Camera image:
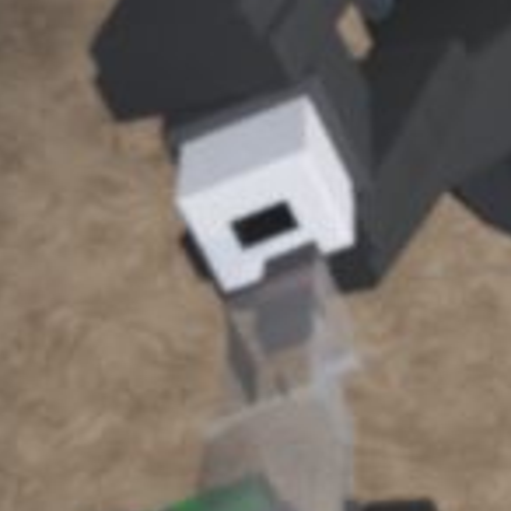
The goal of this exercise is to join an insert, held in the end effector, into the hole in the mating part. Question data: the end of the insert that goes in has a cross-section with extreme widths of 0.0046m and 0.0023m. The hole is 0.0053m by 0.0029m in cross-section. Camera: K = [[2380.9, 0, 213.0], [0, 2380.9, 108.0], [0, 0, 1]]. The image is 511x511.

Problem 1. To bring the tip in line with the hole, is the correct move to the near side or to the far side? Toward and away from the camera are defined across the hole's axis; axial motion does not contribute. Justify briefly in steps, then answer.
Tip at (295, 259), hole at (264, 225)
Gap along the axis ≈ 9.8 mm
Pushed straight in, it lands at (296, 201)
Its miss has a component of 24.7 px to the near side
Scale that way ≈ 10.74 px/mm
Offset = 24.7 / 10.74 = 2.3 mm
Final answer: Far side

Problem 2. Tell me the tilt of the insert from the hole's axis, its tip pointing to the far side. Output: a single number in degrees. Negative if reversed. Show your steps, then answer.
Tip at (295, 259)
30 mm back along its center line: (276, 449)
If it were straight, that would be at (292, 478)
The difference has a component of 28.1 px to the near side
At about 12.55 px/mm, that's 28.1 / 12.55 = 2.2 mm
Its back end leans asin(2.2 / 30) = 4° that way, so its tip points to the far side
Final answer: 4

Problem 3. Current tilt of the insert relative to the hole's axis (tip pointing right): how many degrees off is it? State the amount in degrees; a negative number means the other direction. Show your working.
Tip at (295, 259)
30 mm back along its center line: (276, 449)
If it were straight, that would be at (292, 478)
The difference has a component of 16.5 px left
At about 15.0 px/mm, that's 16.5 / 15.0 = 1.1 mm
Its back end leans asin(1.1 / 30) = 2° that way, so its tip points right
Final answer: 2

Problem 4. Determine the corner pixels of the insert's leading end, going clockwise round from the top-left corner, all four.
(262, 258), (316, 236), (328, 260), (275, 282)

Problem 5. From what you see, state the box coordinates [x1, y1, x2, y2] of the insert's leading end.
[262, 236, 328, 282]

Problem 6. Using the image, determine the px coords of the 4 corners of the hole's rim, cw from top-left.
(227, 222), (285, 199), (300, 228), (242, 250)

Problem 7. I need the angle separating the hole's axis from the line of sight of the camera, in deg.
28°

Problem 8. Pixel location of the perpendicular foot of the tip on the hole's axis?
(261, 284)

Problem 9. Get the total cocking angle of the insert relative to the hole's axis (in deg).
5°
